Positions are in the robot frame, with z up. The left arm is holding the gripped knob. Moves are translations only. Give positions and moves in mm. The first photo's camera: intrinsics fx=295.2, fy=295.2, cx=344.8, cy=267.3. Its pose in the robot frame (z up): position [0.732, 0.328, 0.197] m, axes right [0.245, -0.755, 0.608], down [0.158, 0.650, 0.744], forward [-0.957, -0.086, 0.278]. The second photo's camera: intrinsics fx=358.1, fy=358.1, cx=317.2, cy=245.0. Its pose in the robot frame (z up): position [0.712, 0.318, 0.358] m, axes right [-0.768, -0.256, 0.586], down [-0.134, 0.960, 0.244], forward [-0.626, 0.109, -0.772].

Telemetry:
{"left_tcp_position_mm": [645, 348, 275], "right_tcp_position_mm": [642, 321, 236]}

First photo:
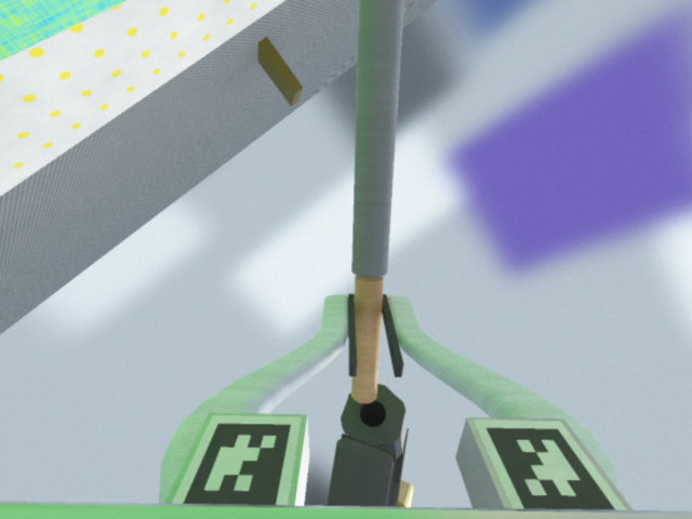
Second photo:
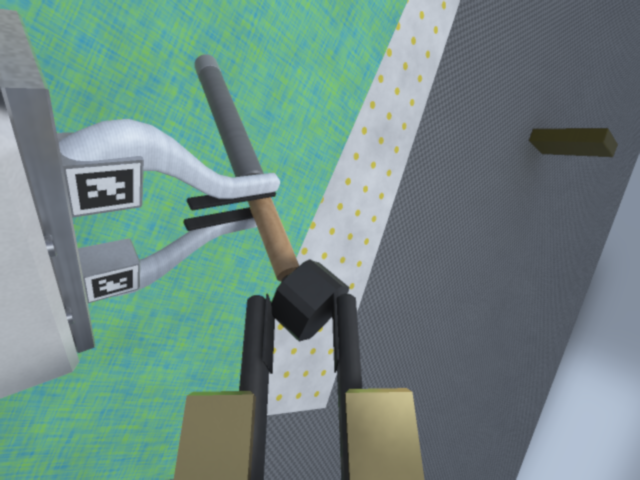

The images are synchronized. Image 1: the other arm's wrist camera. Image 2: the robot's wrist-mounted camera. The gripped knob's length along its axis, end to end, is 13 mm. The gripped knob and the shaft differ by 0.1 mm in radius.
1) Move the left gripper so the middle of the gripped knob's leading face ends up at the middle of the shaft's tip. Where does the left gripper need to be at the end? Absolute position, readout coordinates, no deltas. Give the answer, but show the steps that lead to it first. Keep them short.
Now at [645, 348, 275]
Move by [-2, -1, -6]
x: 645 - 2 = 643
y: 348 - 1 = 347
z: 275 - 6 = 269
Answer: [643, 347, 269]

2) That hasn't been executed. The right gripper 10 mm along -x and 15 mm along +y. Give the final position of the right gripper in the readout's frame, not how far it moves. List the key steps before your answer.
Now at [642, 321, 236]
Move by [-10, 15, 0]
x: 642 - 10 = 632
y: 321 + 15 = 336
z: 236 + 0 = 236
Answer: [632, 336, 236]
